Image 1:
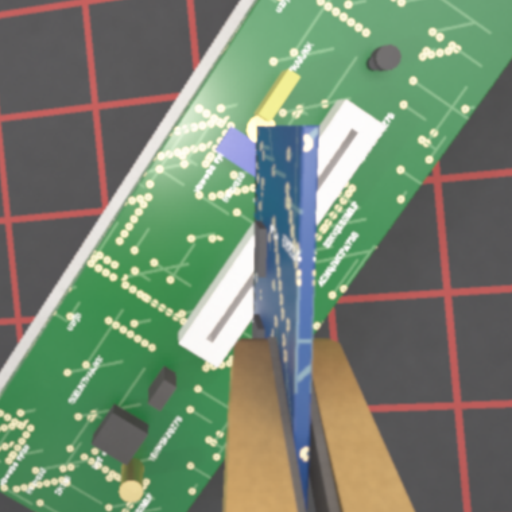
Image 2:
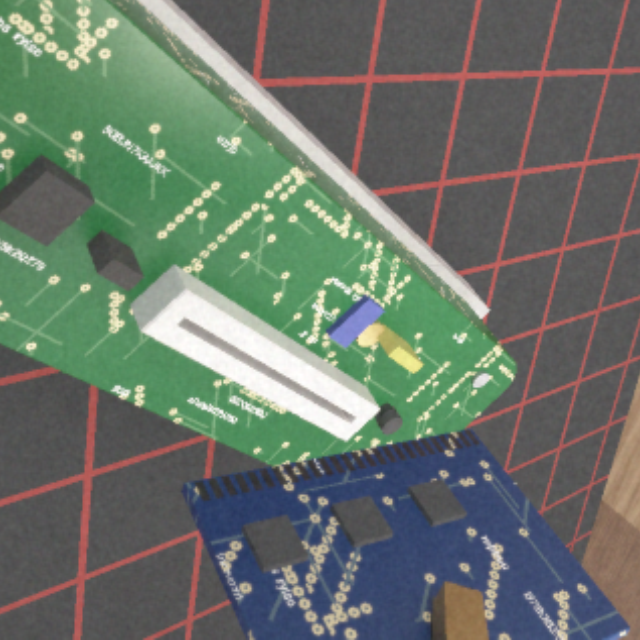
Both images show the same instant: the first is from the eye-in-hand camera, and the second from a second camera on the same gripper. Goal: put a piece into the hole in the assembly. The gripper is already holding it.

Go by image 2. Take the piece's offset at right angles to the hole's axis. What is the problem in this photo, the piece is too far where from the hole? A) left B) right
B
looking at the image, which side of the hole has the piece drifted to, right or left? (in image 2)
right
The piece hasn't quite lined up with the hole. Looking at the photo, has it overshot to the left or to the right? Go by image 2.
It has overshot to the right.
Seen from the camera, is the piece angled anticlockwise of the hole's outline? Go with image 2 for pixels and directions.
Yes
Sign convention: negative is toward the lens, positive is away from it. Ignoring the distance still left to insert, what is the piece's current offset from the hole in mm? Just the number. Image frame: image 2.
-8.7
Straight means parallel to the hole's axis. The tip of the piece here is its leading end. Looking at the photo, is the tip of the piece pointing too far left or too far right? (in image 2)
It's pointing too far left.
